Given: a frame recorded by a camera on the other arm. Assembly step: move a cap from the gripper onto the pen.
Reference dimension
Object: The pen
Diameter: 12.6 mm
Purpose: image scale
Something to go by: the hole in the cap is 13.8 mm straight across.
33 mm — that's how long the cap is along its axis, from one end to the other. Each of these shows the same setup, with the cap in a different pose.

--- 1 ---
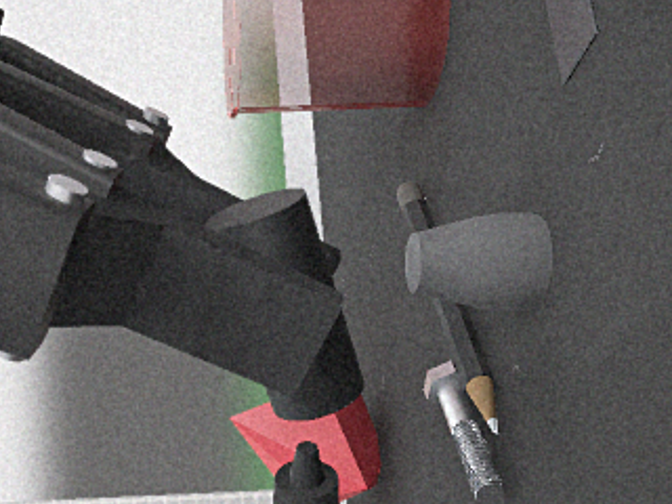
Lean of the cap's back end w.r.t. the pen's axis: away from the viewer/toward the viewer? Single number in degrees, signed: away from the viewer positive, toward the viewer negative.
5.1
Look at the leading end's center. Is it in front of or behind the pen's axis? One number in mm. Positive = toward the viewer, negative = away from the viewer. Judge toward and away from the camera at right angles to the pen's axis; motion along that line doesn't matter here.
-0.7
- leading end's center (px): [319, 396]
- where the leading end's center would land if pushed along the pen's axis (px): [317, 445]

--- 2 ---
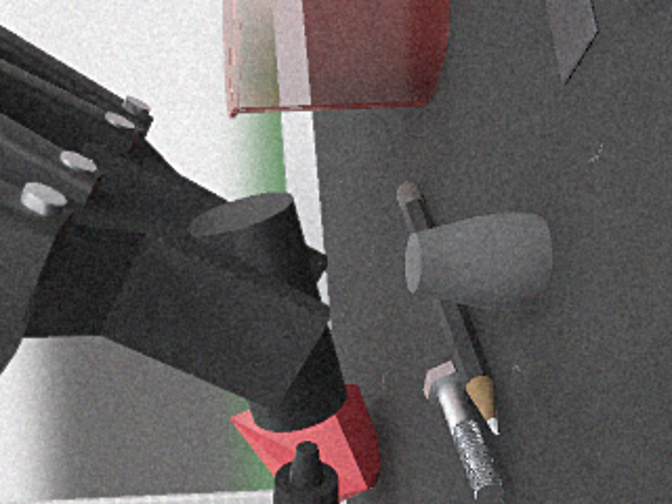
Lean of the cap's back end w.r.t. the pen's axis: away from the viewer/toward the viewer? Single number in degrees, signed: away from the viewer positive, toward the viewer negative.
2.8
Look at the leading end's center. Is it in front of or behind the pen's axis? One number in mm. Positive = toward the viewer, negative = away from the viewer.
3.2
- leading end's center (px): [300, 406]
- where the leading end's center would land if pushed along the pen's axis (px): [299, 458]

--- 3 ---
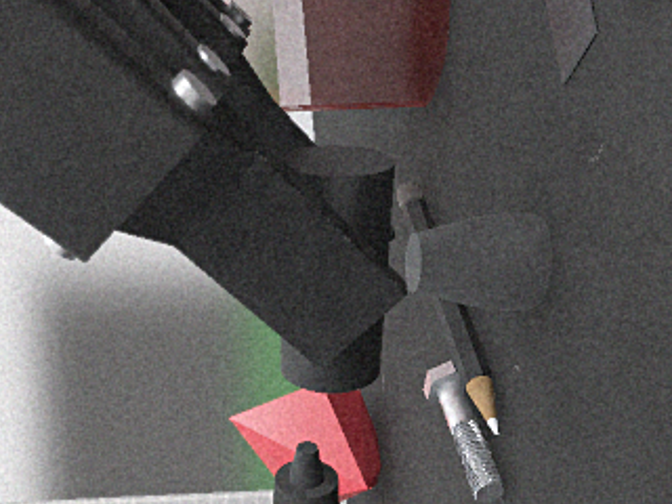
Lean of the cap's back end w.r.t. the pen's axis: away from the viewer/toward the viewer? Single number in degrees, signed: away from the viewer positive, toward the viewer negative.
1.0
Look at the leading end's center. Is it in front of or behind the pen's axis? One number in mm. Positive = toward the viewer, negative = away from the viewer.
2.1
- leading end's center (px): [330, 369]
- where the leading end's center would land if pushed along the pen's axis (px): [327, 454]

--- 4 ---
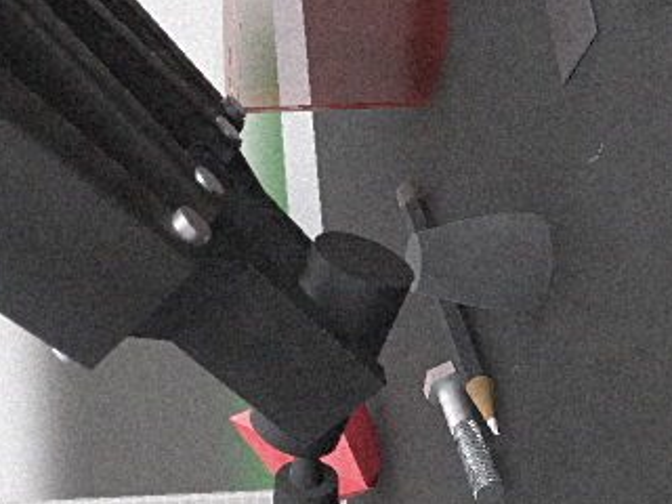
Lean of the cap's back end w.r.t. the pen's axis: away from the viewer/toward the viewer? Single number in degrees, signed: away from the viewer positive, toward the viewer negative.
-2.3
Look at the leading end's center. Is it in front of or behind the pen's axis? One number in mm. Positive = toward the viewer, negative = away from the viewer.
0.2
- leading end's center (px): [293, 428]
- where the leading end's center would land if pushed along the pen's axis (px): [293, 447]

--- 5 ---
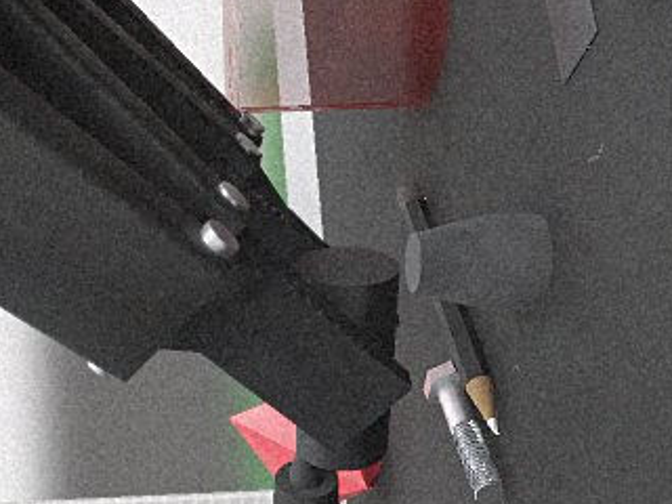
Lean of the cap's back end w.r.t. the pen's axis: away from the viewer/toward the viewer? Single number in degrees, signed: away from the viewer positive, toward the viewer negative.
0.9
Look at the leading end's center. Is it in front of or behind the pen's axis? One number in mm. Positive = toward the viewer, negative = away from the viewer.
-0.5
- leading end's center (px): [341, 445]
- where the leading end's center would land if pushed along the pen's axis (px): [341, 446]

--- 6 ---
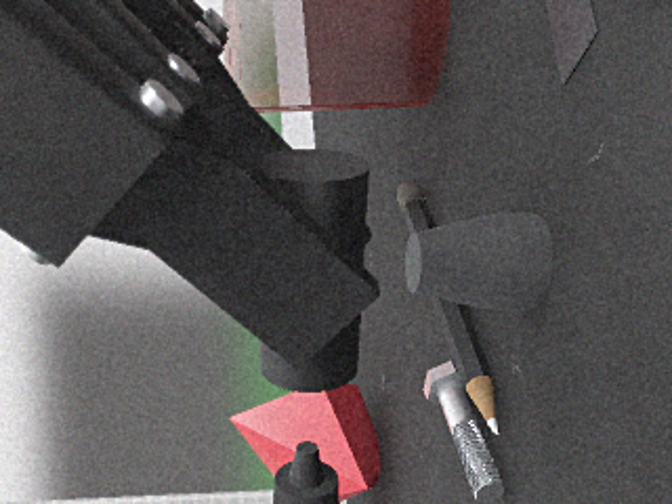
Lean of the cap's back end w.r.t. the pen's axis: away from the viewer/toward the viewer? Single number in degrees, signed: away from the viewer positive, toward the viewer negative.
0.0
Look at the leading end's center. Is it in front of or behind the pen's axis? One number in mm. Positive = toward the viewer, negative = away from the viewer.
0.0
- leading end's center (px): [308, 368]
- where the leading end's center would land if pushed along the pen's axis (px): [307, 447]

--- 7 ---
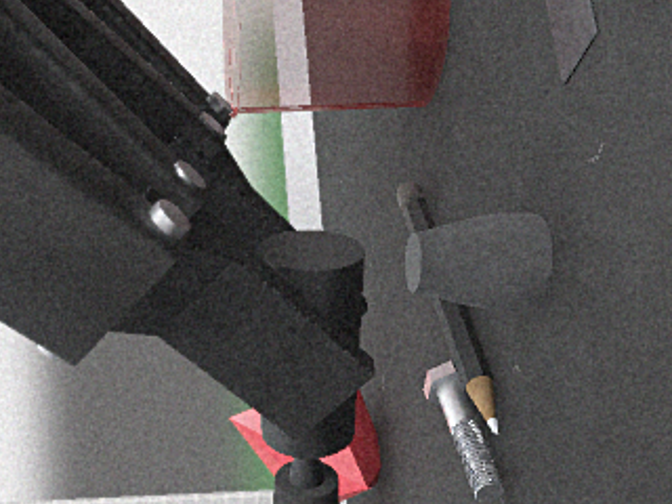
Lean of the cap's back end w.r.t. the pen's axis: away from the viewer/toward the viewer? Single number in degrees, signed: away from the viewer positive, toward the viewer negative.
-0.2
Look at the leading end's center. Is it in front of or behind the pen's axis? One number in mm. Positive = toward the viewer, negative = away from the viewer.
0.1
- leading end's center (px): [307, 432]
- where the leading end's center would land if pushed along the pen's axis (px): [307, 447]

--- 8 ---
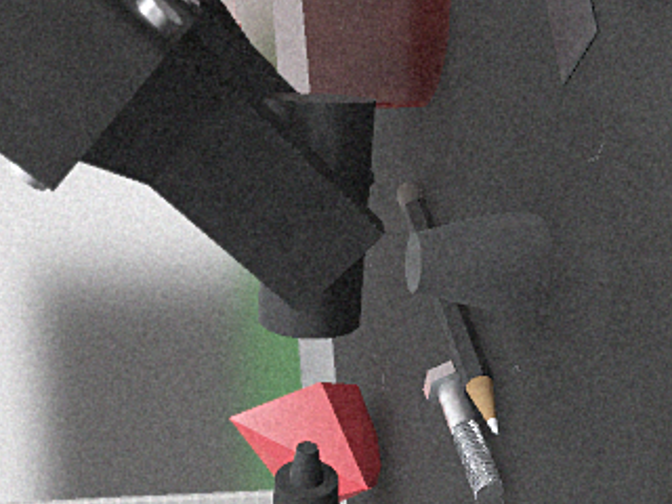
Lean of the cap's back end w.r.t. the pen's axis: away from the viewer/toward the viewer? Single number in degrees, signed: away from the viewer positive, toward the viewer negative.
7.6
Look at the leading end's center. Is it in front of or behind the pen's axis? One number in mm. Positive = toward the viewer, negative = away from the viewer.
0.0
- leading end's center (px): [309, 322]
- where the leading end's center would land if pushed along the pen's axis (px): [306, 447]
